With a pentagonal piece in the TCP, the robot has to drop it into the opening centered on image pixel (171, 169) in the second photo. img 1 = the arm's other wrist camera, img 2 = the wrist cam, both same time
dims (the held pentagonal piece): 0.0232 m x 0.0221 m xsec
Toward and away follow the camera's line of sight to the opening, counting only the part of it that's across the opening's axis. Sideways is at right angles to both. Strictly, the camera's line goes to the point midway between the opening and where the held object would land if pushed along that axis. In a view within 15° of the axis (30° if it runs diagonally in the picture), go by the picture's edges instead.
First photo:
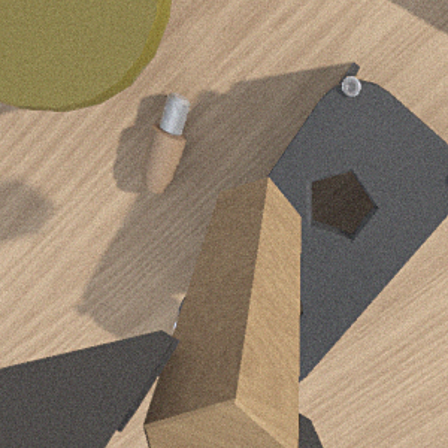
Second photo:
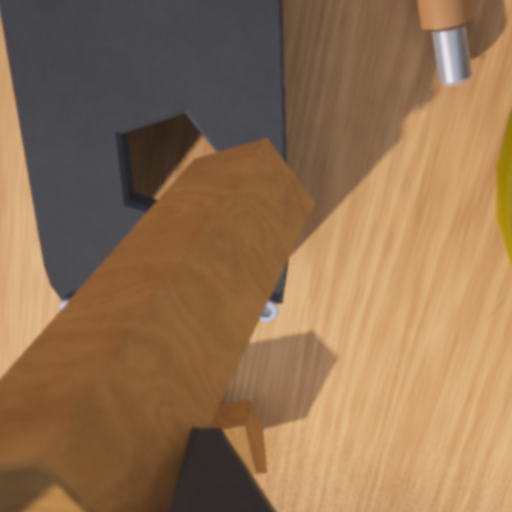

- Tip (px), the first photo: [258, 215]
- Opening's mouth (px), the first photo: [339, 206]
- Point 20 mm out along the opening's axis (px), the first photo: [334, 225]
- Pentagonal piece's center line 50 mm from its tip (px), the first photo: [243, 302]
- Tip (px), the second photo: [250, 198]
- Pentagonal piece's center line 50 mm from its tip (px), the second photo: [169, 323]
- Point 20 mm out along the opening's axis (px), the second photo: [155, 199]
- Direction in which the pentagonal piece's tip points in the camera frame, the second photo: [0.13, -0.53, 0.84]
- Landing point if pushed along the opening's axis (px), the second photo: [264, 144]
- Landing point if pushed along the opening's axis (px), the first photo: [279, 181]
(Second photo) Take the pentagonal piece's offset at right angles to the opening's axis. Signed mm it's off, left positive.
-16.5 mm
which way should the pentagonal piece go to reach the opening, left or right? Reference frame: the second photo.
left
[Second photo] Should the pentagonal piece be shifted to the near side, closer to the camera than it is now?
No
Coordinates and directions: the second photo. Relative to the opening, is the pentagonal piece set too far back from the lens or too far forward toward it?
Too far forward toward the lens, 14.1 mm.
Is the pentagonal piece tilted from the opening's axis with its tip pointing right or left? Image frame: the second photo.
Right
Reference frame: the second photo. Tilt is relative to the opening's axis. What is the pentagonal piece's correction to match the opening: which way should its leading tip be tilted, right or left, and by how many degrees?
Left, 7 degrees
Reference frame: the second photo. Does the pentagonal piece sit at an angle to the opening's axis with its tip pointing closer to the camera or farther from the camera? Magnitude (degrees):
Closer, 5°
